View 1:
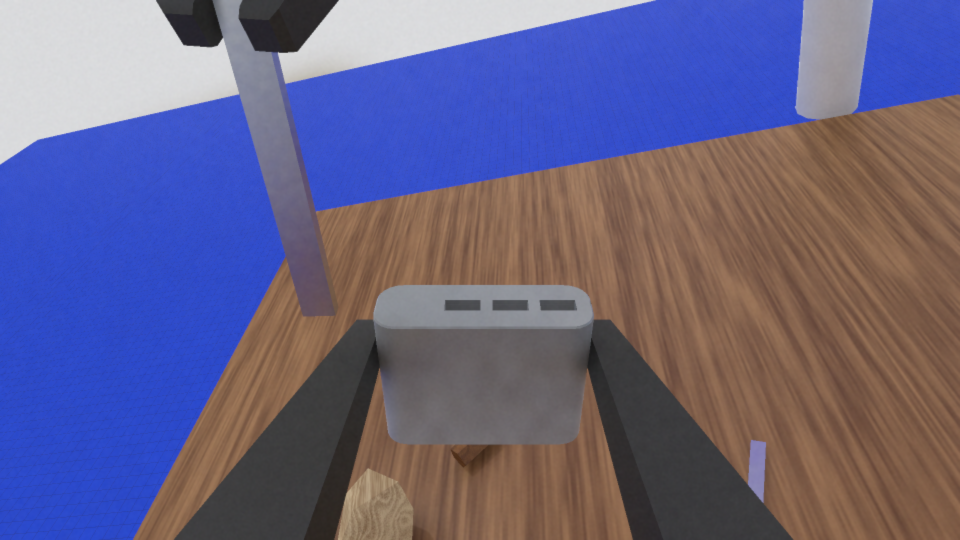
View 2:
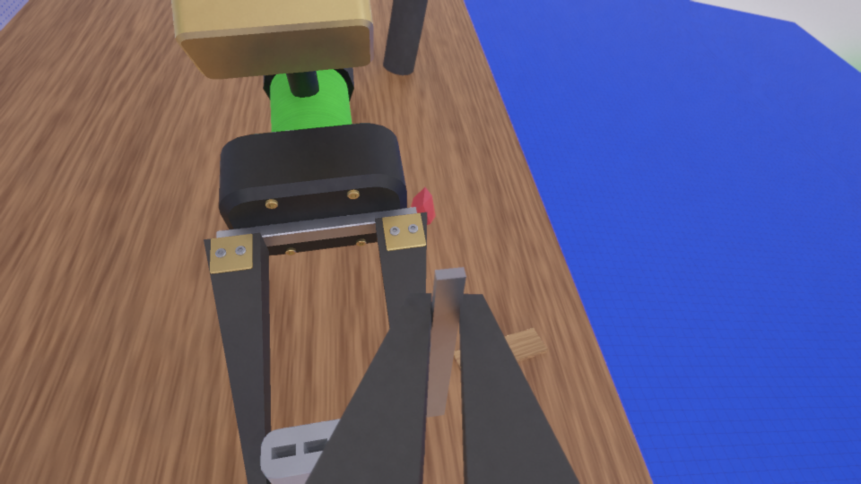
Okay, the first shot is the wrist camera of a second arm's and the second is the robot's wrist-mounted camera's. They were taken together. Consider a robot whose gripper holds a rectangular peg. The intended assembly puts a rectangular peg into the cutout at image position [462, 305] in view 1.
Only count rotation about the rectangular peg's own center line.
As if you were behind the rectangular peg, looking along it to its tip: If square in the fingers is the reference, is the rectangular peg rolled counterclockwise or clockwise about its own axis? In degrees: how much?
counterclockwise, 11°

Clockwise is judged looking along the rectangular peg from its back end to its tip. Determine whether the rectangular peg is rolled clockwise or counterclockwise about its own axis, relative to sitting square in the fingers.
counterclockwise

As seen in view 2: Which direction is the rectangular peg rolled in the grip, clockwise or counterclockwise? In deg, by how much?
counterclockwise, 11°

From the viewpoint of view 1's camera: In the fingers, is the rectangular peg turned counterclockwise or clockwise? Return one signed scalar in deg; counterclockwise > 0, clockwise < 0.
11

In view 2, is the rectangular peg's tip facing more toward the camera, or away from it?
away
